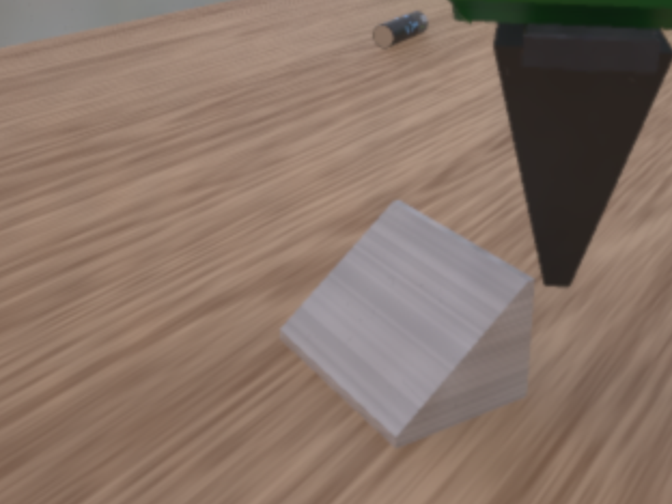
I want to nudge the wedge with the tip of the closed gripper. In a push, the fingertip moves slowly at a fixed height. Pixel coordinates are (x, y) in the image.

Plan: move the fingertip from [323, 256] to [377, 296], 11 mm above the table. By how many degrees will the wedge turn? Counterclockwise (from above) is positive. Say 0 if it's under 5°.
0

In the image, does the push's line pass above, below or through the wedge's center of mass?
Through it

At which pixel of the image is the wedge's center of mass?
[415, 322]

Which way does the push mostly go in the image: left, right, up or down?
right
